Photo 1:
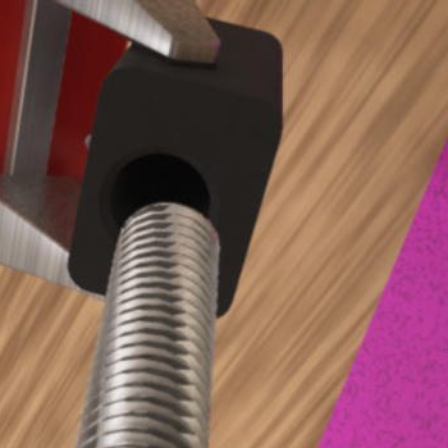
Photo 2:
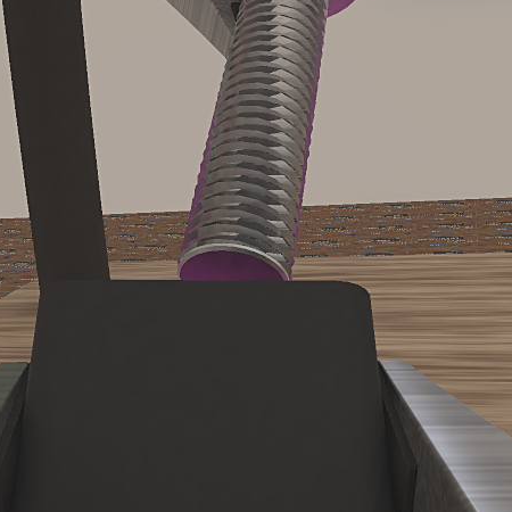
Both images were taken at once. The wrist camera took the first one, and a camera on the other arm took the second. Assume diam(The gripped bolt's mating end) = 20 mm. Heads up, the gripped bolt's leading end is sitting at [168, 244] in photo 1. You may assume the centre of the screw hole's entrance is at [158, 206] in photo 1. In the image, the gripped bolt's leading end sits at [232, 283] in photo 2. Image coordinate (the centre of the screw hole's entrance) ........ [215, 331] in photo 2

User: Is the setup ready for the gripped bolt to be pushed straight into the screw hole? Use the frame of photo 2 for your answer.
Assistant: No. Swing the gripped bolt's tail end 9° left and 4° to the near side, pivoting on its tip. Move the gripped bolt 2.8 mm left and 4.0 mm to the near side. Then slide it straight in.
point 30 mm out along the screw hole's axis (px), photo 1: [138, 264]
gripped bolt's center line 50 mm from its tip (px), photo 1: [146, 419]
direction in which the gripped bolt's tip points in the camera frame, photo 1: [0.09, -0.64, 0.77]
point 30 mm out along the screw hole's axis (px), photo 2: [215, 178]
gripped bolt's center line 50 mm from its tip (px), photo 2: [269, 84]
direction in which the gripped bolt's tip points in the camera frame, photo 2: [-0.16, 0.78, -0.60]
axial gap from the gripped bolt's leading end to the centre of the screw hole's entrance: 11.1 mm
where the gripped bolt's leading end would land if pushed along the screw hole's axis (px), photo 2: [233, 342]
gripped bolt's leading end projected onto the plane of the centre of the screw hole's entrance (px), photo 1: [174, 224]
